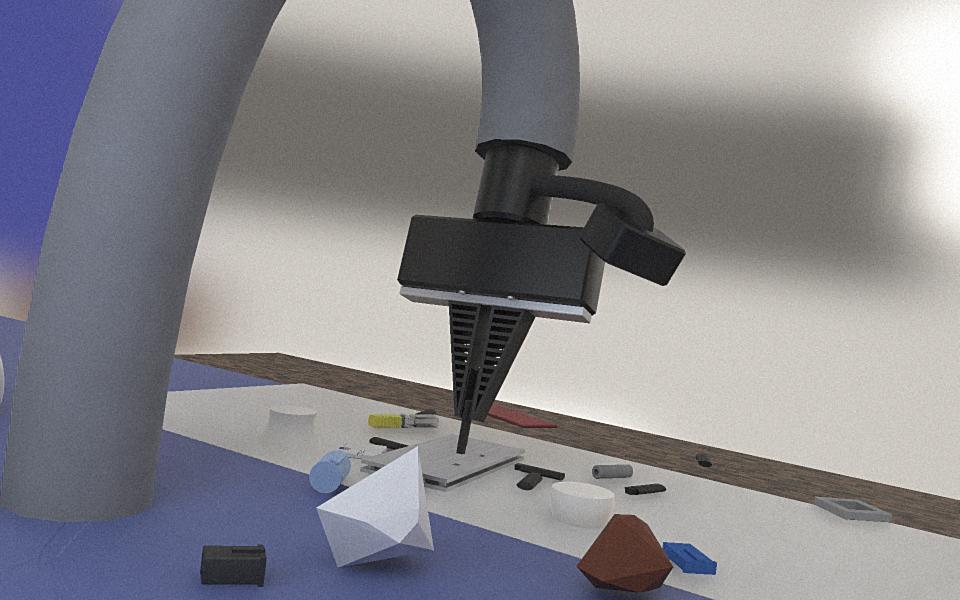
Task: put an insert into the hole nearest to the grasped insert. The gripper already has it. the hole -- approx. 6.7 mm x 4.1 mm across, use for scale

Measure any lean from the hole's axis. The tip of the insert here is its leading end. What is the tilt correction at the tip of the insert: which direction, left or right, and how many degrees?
Right, 3°
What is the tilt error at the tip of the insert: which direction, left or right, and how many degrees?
Left, 3°
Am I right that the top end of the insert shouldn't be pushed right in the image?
Yes
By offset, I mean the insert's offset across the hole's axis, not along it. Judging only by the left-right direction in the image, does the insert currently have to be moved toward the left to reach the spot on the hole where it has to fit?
Yes
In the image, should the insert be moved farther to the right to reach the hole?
No
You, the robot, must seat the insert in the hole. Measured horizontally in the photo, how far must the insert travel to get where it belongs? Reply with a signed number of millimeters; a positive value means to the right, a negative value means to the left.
-2.0 mm
